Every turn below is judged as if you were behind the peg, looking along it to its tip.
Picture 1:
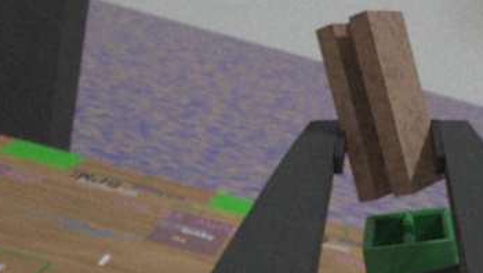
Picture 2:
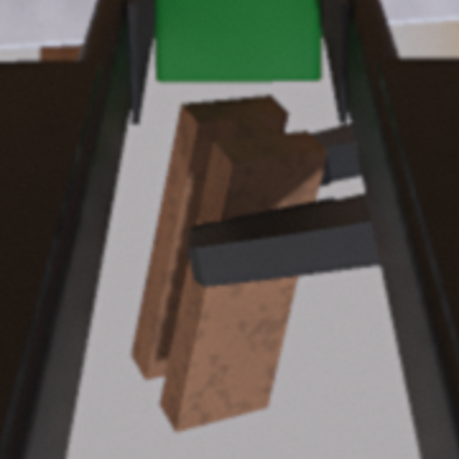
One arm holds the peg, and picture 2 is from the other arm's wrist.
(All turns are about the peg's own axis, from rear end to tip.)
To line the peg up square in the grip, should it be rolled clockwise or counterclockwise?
counterclockwise
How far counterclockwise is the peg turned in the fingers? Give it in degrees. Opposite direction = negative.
-33
